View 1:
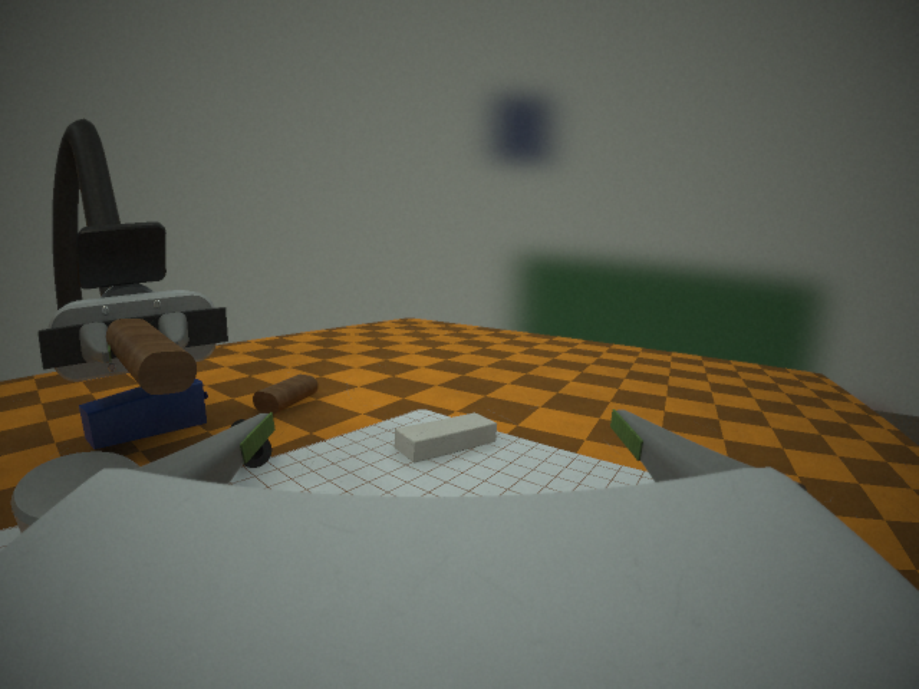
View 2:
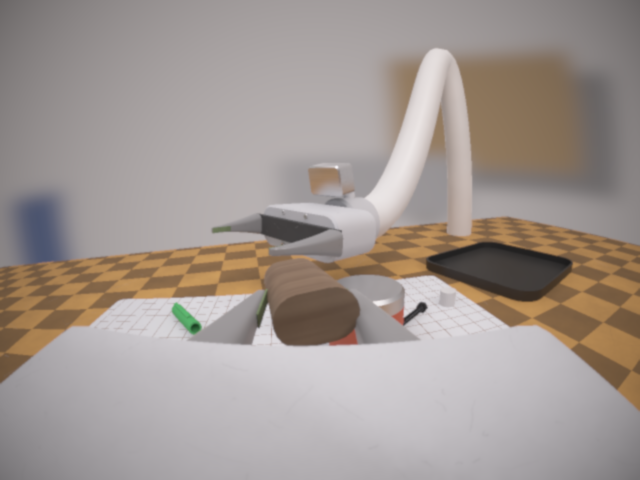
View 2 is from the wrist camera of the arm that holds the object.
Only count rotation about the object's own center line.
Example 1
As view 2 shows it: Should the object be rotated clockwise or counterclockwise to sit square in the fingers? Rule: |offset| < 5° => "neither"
clockwise
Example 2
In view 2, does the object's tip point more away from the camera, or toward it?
away
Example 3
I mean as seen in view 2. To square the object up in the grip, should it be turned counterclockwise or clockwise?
clockwise
